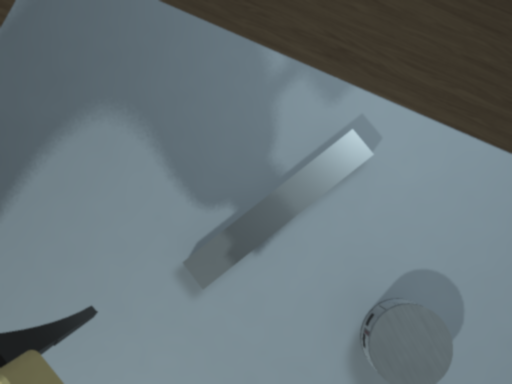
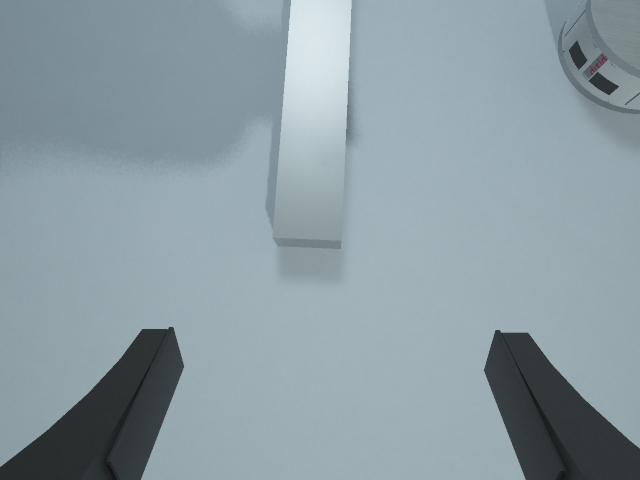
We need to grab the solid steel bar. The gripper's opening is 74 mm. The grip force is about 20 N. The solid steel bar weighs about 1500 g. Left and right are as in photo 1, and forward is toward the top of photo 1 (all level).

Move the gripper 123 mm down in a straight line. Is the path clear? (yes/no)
yes
